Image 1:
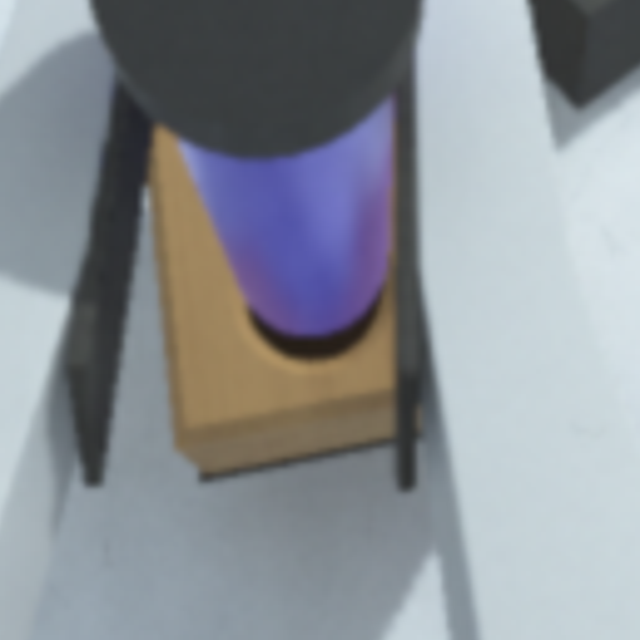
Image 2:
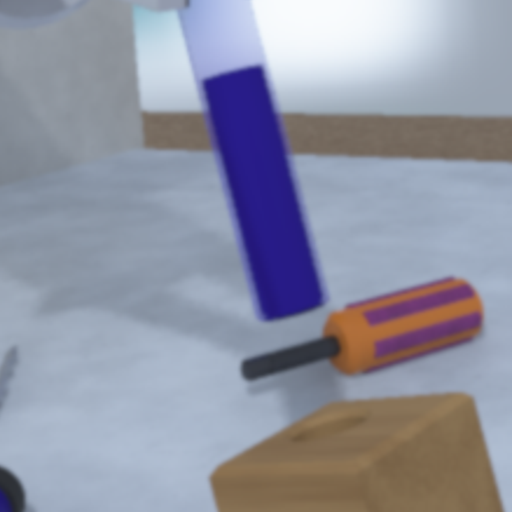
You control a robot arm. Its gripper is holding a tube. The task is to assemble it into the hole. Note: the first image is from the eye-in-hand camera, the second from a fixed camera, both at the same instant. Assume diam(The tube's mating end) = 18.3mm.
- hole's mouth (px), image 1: (312, 282)
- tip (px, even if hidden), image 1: (310, 251)
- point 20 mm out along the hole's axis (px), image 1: (307, 256)
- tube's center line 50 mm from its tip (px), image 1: (293, 155)
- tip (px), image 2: (294, 311)
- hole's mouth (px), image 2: (327, 424)
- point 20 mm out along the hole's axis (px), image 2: (306, 342)
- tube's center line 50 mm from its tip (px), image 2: (241, 110)
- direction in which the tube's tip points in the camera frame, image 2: [0.26, 0.96, -0.07]
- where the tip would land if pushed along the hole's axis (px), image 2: (323, 425)
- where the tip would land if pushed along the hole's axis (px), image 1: (317, 289)
